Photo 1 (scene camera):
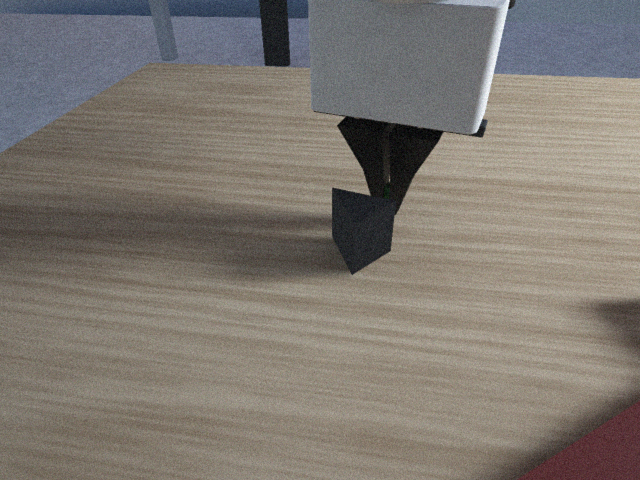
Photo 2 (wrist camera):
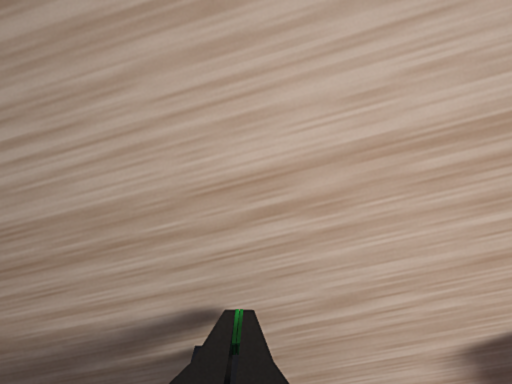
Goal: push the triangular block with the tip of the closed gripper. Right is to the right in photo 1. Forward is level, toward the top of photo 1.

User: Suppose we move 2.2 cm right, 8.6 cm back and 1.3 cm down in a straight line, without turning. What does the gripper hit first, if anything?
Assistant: The triangular block
